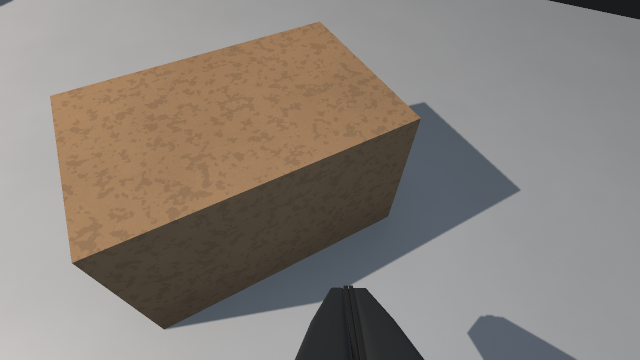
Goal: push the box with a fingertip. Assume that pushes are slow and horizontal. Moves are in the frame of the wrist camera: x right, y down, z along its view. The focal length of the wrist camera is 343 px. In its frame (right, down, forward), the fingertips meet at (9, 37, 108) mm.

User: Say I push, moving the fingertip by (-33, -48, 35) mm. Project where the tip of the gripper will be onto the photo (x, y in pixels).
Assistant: (260, 155)

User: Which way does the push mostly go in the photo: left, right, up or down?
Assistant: up

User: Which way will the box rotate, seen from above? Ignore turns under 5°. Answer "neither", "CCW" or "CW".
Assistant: neither

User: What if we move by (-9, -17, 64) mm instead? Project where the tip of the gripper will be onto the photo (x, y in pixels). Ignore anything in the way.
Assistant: (318, 220)

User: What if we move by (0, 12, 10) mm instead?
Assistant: (345, 322)

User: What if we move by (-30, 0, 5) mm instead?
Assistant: (254, 293)

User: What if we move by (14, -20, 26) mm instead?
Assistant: (379, 225)
